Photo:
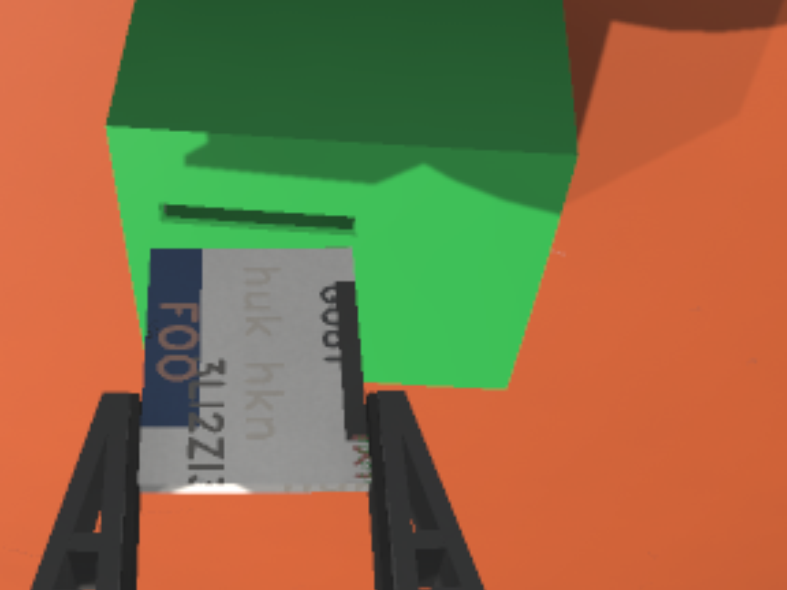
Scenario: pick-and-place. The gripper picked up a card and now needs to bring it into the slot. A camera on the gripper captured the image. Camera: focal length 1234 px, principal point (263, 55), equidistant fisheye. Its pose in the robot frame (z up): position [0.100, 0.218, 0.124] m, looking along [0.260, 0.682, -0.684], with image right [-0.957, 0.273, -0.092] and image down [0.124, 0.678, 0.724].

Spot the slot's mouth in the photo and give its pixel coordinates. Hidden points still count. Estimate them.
(258, 220)
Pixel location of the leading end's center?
(251, 252)
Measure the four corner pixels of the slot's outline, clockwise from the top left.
(162, 206), (354, 219), (353, 233), (164, 220)
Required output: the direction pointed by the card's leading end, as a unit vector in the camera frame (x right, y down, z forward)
[-0.02, -0.66, 0.75]
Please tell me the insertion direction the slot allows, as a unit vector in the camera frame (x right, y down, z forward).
[0.09, -0.72, 0.68]
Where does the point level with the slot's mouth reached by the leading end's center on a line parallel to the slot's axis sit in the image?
(259, 180)
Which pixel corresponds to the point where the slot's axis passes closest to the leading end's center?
(250, 290)
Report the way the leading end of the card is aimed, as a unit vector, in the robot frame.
[0.13, 0.06, -0.99]
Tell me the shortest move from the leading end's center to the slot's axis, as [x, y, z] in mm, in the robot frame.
[2.6, 8.2, 0.0]
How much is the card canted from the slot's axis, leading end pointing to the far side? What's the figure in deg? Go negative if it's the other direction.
6
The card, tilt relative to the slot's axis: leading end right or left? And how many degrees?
Left, 6°
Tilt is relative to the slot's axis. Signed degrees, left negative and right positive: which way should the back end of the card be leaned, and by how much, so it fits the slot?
-6°
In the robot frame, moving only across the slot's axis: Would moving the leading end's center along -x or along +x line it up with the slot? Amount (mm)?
+x, 2.6 mm
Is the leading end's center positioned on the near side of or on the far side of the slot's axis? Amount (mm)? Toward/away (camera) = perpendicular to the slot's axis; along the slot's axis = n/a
Near side, 8.5 mm
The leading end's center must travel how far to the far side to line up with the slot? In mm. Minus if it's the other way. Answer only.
8.5
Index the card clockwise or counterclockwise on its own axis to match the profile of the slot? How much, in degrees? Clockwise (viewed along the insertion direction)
Counterclockwise, 1°
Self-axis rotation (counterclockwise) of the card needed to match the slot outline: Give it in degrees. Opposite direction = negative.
1
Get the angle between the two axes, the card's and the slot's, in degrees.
8°
